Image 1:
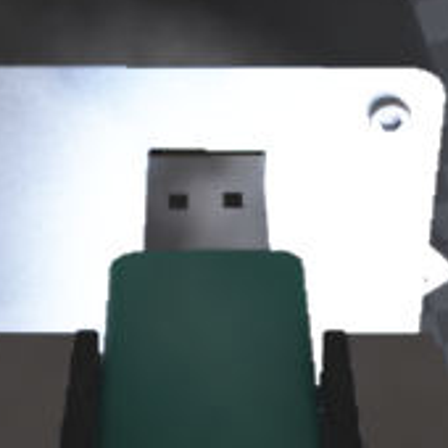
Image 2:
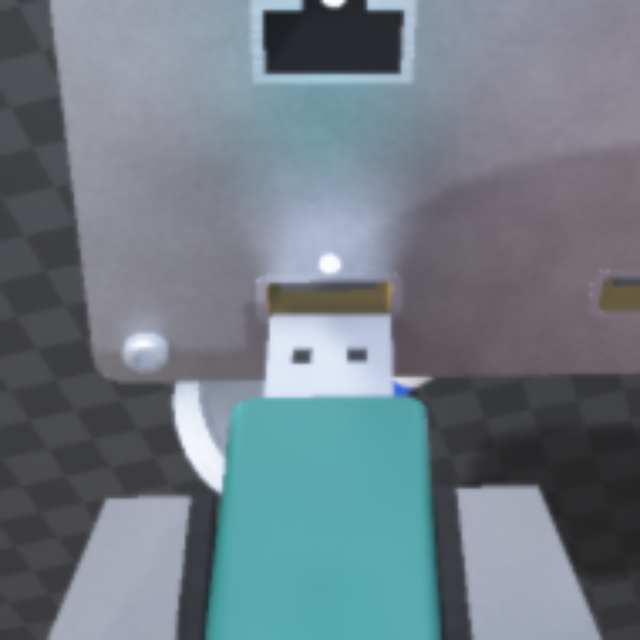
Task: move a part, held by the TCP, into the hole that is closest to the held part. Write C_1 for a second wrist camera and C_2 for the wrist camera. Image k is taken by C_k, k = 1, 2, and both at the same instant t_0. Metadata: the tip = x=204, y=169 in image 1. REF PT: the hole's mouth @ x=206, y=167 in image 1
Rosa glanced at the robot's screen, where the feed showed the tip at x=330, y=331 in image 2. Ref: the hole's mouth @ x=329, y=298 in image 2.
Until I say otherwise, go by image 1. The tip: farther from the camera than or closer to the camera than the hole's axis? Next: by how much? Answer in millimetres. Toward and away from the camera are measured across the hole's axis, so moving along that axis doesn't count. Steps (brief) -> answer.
Image 1: tip at x=204, y=169, hole at x=206, y=167
Image 2: tip at x=330, y=331, hole at x=329, y=298
Let g be the gap along the axis, d the offset away from image 1's camera, and s the offset to the right in image 1
s ≈ -0.2 mm
In image 1 it looks 0.2 mm out along the axis: 0.66 g + 0.76 d = 0.2
In image 2 it looks 3.1 mm out along the axis: 0.77 g - 0.64 d - 0.01 s = 3.1
Solving: g = 2.5 mm, d = -1.9 mm
Answer: Closer, 1.9 mm
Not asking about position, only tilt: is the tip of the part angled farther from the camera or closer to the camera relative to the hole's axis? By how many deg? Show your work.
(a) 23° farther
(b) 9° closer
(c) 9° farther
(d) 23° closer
If it were straight, the part would be seen about 41° from end-on
It's seen about 50° from end-on
Its tail end leans 50 - 41 = 9° farther from the camera, so its tip points closer to the camera
Answer: b
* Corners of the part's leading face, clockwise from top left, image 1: x=145, y=155, x=263, y=153, x=262, y=183, x=147, y=185
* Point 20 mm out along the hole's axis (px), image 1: x=205, y=326
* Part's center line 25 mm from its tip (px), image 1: x=209, y=417
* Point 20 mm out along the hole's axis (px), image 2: x=329, y=483
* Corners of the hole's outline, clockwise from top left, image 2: x=266, y=282, x=392, y=280, x=390, y=314, x=267, y=316
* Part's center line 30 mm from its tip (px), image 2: x=324, y=607
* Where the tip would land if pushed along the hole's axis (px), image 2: x=330, y=311
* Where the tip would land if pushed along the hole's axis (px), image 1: x=205, y=153
